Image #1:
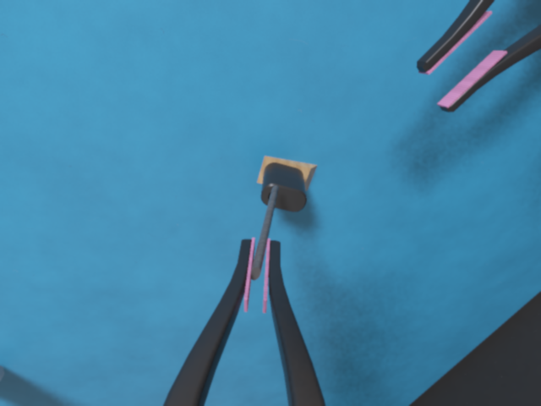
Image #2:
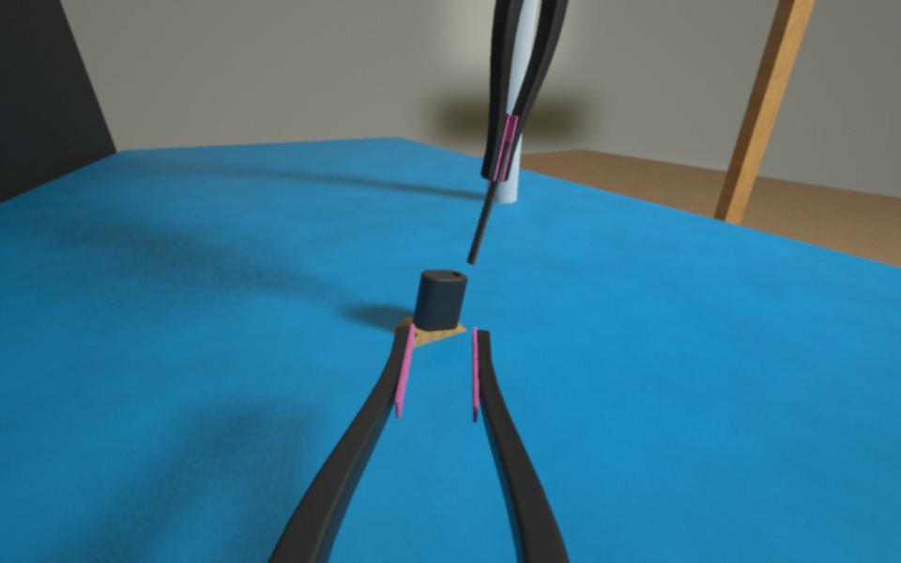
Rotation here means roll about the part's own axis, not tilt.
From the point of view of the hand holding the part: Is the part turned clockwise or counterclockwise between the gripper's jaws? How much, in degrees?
Clockwise, 16°
